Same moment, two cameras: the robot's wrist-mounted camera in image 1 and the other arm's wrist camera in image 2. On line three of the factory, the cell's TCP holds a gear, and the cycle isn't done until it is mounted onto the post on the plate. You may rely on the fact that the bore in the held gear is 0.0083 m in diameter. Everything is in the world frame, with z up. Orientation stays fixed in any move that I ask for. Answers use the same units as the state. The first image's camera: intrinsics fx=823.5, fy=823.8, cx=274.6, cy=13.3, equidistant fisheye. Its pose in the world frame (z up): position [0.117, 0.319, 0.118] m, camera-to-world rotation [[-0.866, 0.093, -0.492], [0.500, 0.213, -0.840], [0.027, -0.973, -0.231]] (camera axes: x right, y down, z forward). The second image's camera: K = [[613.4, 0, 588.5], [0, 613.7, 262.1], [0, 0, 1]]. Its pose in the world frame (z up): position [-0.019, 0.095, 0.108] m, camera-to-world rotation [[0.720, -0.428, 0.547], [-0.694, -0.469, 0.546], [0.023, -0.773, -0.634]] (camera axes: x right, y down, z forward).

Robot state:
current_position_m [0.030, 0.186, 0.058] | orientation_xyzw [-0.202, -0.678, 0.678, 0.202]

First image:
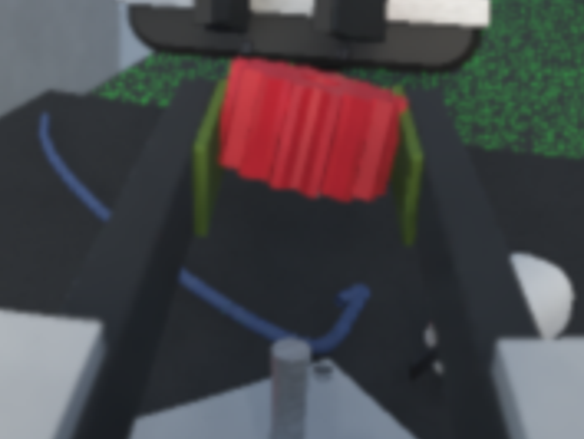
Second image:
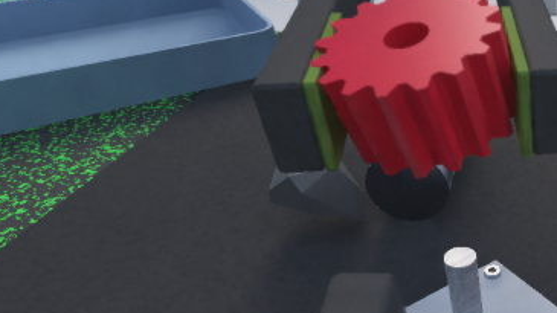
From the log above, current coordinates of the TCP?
[0.030, 0.186, 0.058]
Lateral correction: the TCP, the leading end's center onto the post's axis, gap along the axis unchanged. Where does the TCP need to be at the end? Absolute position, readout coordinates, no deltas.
[0.032, 0.190, 0.058]
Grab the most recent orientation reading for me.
[-0.202, -0.678, 0.678, 0.202]
